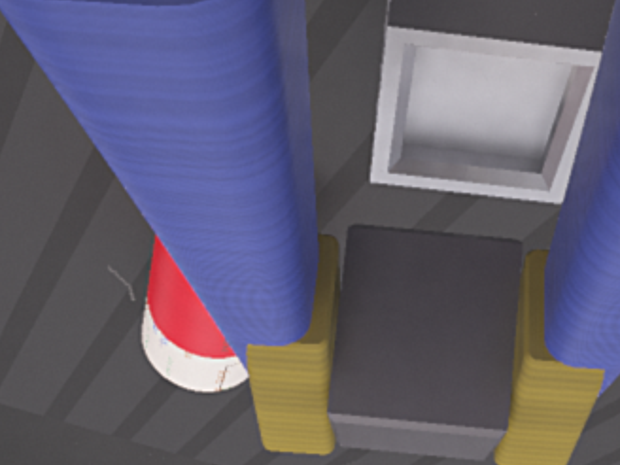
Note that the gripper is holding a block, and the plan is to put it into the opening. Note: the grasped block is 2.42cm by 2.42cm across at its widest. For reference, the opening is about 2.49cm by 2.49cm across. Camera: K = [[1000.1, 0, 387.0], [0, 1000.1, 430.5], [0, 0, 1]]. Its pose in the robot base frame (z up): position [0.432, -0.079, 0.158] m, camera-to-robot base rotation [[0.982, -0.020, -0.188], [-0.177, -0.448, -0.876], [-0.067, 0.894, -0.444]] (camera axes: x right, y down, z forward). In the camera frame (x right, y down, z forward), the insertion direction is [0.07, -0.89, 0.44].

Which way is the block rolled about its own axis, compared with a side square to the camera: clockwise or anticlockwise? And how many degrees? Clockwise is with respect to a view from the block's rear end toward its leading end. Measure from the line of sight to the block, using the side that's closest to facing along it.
1° clockwise

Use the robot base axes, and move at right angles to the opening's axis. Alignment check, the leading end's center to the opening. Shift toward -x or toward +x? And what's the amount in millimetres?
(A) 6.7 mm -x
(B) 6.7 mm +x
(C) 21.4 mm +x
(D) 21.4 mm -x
B

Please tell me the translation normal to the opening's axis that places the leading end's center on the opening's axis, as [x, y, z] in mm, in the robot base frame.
[6.7, -2.5, 0.0]

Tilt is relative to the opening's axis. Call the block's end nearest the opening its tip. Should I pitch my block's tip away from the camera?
Yes.

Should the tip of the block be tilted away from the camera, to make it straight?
Yes

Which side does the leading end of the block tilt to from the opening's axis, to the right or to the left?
Right

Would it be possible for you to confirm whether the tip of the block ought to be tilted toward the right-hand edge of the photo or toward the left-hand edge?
It ought to be tilted toward the left-hand edge.

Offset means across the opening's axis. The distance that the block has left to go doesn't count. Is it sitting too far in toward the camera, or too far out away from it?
Too far in toward the camera

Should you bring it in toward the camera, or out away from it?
Out away from it

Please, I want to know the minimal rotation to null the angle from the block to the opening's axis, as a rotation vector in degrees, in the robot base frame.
[-16, 5, 0]

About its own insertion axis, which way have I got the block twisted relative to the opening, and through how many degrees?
Counterclockwise, through 4 degrees.

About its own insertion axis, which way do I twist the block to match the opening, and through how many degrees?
Clockwise, through 4 degrees.
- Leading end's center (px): [432, 258]
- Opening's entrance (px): [483, 123]
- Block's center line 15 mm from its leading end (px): [422, 355]
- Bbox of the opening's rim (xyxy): [399, 55, 578, 182]
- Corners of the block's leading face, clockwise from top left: [355, 223], [516, 238], [498, 288], [360, 274]
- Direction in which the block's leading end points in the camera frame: [0.10, -0.98, 0.16]
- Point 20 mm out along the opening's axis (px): [480, 222]
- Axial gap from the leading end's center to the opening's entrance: 28.2 mm
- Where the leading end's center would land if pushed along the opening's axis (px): [440, 116]
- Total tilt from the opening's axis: 17°
